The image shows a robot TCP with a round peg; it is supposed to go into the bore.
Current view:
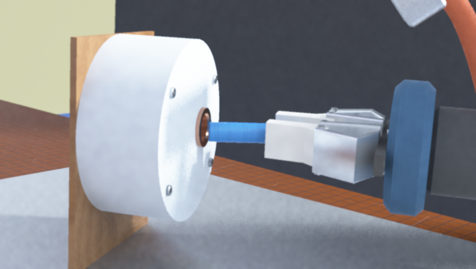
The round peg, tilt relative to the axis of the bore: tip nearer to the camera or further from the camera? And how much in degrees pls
Nearer, 20°

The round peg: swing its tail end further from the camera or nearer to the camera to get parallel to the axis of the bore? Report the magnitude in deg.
Nearer, 20°

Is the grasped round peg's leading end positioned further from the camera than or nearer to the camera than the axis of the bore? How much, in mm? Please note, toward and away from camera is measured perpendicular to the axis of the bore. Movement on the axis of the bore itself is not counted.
Further, 0.5 mm

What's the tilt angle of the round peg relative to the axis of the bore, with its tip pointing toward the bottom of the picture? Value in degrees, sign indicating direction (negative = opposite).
4

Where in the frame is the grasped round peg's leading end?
(208, 131)

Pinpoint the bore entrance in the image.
(205, 127)

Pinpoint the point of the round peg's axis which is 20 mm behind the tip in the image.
(239, 132)

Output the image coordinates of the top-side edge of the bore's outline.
(206, 115)

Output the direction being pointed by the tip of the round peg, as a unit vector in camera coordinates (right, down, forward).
[-1.00, -0.03, -0.09]

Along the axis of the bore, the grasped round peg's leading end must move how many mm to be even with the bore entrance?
2.2 mm

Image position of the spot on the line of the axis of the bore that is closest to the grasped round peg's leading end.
(208, 127)

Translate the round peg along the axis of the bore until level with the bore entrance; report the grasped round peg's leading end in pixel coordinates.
(205, 131)
